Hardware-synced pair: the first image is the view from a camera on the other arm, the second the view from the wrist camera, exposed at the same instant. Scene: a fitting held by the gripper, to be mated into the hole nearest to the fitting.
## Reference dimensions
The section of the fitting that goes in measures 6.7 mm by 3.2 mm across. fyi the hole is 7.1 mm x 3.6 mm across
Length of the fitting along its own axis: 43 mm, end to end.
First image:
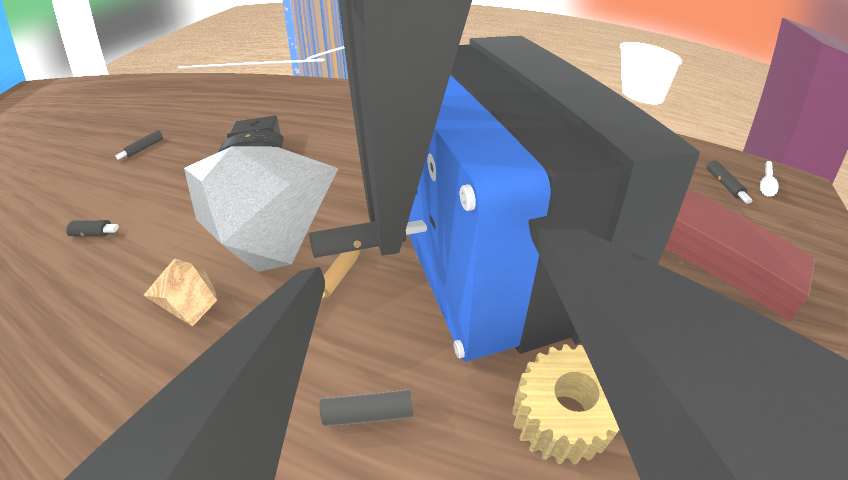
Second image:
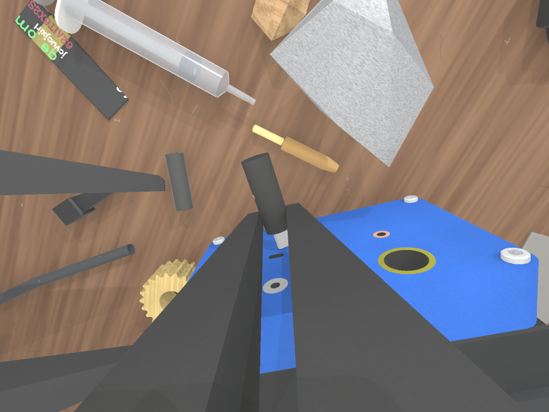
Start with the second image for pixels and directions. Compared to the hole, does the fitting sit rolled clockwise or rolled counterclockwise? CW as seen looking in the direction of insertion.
Counterclockwise

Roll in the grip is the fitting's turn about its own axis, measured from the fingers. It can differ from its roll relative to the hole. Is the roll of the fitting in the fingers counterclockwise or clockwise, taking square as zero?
Counterclockwise

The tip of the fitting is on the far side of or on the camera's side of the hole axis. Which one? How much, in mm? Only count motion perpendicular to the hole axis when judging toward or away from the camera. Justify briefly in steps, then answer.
The second image: tip at (284, 245), hole at (276, 256)
The first image: tip at (423, 225), hole at (432, 222)
Let g be the gap along the axis, d the offset away from the second image's camera, and s the offset to the right in the second image
s ≈ 5.0 mm
In the second image it looks 3.6 mm out along the axis: 0.9 g + 0.43 d - 0.01 s = 3.6
In the first image it looks 0.7 mm across the axis (down is positive): 0.83 d - 0.55 s = 0.7
Solving: g = 2.1 mm, d = 4.2 mm
So: Far side, 4.2 mm

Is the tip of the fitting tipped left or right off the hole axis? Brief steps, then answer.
Tip at (284, 245)
30 mm back along its center line: (264, 187)
If it were straight, that would be at (269, 184)
The difference has a component of 5.3 px left
At about 2.31 px/mm, that's 5.3 / 2.31 = 2.3 mm
Its back end leans asin(2.3 / 30) = 4° that way, so its tip points right
So: Right

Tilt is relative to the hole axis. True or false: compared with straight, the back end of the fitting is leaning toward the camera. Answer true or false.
true

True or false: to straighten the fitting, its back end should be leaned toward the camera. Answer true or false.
false

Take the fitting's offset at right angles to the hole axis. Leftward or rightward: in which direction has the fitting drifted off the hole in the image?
Rightward
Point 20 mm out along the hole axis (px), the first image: (379, 232)
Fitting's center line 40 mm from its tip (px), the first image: (320, 243)
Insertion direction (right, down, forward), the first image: [0.96, -0.20, 0.20]
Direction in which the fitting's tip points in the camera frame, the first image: [0.93, -0.17, 0.31]
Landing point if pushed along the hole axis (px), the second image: (285, 249)
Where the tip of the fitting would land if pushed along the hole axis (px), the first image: (429, 224)

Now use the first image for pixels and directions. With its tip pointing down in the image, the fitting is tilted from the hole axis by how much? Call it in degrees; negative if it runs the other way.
+2

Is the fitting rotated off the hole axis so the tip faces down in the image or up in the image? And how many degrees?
Down, 2°

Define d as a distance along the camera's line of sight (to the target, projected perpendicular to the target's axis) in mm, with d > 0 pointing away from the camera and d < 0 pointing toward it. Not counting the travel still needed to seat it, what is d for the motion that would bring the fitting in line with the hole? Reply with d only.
-6.4

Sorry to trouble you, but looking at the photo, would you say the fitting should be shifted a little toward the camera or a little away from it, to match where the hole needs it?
toward
